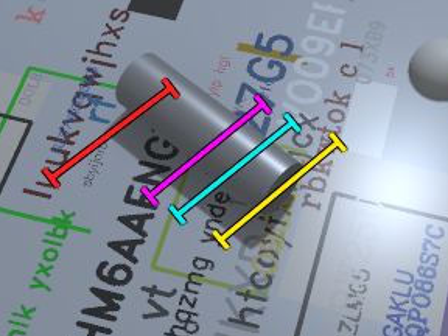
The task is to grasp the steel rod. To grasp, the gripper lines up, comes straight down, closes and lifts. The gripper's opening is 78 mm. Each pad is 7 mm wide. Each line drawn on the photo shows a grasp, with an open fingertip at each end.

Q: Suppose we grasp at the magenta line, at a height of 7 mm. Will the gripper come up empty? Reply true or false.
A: false
